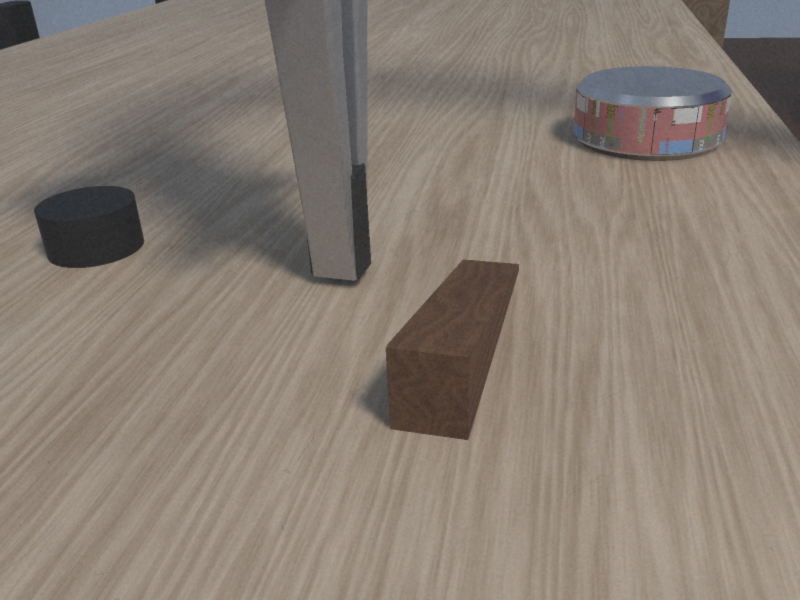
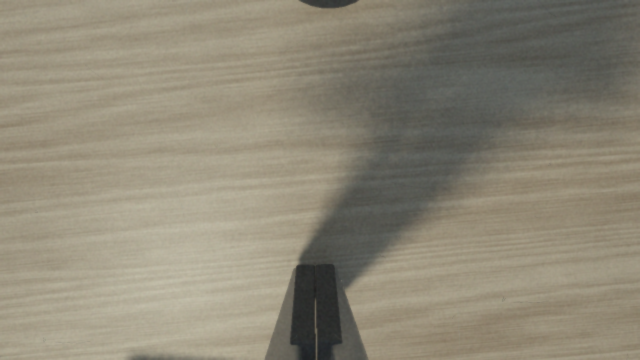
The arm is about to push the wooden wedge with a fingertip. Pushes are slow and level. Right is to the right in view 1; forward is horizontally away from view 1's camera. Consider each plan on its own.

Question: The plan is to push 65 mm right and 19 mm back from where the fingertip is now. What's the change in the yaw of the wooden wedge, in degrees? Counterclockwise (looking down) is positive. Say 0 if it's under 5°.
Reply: -29

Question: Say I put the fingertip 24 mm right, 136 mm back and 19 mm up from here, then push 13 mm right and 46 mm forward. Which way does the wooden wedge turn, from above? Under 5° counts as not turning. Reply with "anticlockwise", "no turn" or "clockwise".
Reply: no turn

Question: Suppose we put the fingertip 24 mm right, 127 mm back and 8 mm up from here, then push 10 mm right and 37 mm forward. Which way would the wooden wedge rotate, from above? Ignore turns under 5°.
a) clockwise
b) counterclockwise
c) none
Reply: c

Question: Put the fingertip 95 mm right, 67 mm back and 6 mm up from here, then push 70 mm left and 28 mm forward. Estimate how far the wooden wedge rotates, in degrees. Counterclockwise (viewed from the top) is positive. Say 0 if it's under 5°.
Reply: 50

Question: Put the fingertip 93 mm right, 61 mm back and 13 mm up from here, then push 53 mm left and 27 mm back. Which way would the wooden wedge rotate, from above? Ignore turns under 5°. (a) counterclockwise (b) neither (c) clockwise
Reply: c

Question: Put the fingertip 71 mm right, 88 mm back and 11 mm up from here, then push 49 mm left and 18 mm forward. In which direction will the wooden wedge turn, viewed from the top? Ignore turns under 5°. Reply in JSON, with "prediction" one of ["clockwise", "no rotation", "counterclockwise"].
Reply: {"prediction": "clockwise"}

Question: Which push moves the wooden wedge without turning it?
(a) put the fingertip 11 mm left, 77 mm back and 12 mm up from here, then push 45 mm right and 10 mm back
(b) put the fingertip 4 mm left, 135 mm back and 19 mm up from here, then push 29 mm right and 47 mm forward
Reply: (b)

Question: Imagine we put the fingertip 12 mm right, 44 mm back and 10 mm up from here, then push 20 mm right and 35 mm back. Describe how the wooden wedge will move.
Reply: It slides, and turns counterclockwise by about 15° (seen from above).

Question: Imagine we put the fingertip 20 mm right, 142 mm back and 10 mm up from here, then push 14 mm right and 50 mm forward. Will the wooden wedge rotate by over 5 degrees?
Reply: No.

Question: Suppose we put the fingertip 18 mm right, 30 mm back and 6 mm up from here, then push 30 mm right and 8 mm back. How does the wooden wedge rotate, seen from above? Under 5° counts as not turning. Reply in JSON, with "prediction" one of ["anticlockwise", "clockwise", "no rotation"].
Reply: {"prediction": "clockwise"}

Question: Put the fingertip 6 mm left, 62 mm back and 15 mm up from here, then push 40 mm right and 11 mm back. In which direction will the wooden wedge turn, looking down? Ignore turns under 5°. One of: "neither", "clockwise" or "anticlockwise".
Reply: anticlockwise

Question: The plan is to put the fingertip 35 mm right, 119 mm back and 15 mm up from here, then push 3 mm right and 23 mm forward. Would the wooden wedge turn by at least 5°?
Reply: No.

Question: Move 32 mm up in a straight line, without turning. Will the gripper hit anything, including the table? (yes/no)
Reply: no

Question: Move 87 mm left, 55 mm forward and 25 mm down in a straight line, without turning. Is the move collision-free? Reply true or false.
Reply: false

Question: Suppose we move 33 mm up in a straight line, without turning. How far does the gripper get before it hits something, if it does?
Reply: All the way
